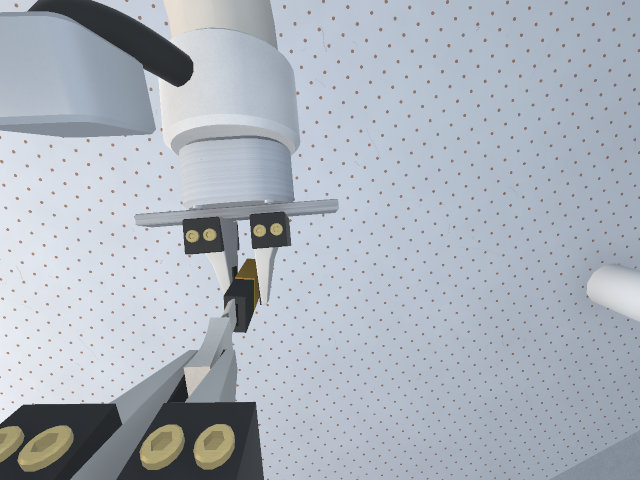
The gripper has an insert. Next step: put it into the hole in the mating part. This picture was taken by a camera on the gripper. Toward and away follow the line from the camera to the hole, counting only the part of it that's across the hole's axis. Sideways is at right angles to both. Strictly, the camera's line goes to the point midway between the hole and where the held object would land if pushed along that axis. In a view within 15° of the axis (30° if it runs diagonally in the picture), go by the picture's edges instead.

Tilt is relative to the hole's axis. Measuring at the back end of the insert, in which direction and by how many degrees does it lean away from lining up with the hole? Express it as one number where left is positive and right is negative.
-3°
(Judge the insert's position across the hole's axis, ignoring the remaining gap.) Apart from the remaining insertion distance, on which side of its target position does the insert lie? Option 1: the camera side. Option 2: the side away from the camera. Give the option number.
1
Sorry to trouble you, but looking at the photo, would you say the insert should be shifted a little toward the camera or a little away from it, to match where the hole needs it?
away
